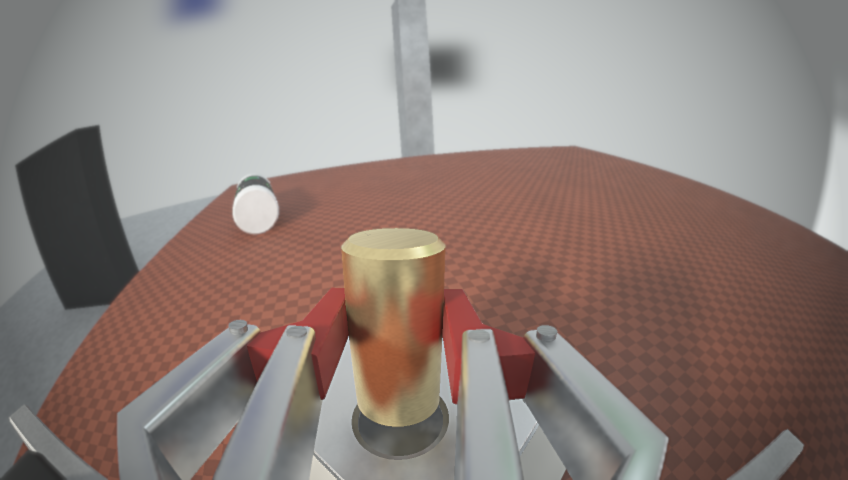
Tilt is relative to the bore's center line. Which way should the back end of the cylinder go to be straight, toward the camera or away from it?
Toward the camera, by 10°.
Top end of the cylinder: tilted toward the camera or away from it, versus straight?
Away
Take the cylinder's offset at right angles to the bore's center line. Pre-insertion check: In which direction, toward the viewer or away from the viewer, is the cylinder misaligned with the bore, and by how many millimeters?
Away from the viewer, 4.6 mm
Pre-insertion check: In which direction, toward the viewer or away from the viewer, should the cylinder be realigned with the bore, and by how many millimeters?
Toward the viewer, 4.6 mm
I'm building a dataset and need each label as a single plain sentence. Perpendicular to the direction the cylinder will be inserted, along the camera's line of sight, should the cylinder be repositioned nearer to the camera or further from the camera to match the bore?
It should be repositioned nearer to the camera.
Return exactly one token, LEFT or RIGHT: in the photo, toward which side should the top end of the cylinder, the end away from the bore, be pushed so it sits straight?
LEFT
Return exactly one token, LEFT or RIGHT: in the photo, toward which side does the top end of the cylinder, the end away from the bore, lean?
RIGHT
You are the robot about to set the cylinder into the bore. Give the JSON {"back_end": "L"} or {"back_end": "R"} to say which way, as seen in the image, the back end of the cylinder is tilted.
{"back_end": "R"}
